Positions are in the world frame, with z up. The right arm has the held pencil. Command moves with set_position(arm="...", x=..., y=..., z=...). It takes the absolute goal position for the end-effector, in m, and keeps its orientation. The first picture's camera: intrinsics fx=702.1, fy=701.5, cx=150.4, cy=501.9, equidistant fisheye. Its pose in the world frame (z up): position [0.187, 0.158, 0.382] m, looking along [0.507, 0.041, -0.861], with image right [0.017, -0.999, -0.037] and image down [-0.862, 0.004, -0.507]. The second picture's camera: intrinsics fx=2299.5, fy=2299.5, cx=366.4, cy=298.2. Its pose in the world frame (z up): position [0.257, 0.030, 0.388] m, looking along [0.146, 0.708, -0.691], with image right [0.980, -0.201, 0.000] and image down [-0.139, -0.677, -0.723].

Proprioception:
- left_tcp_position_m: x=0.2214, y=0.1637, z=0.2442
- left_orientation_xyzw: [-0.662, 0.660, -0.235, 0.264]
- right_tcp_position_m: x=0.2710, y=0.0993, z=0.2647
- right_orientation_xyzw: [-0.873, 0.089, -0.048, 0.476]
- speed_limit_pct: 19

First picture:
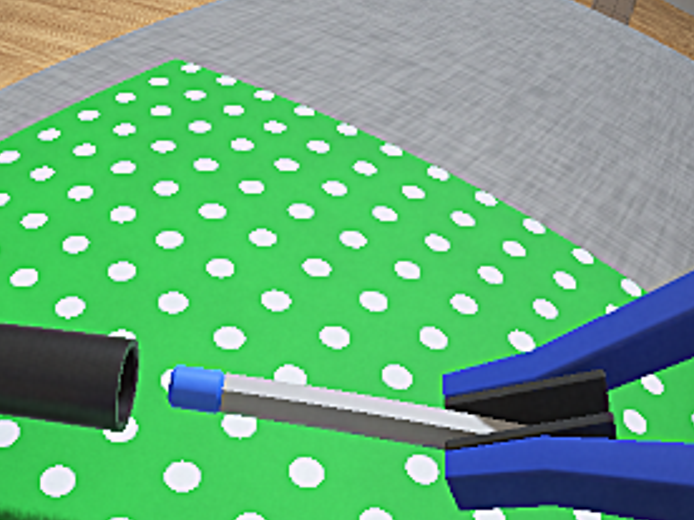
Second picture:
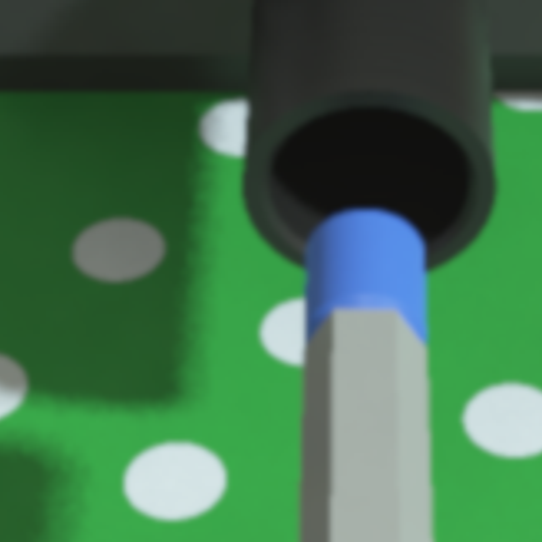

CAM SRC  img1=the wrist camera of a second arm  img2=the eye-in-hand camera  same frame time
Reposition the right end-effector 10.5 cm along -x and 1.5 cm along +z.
set_position(arm="right", x=0.1660, y=0.0993, z=0.2797)

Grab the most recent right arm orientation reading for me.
[-0.873, 0.089, -0.048, 0.476]
